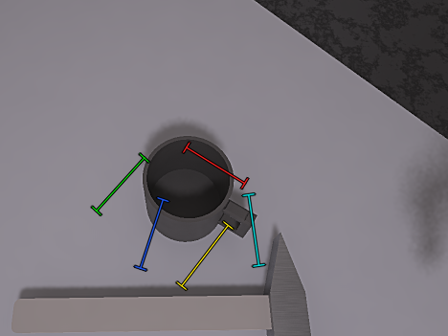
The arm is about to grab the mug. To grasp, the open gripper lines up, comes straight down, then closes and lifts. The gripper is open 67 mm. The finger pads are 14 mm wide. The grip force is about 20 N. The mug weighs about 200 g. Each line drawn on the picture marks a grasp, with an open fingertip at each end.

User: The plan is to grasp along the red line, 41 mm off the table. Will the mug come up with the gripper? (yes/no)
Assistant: no
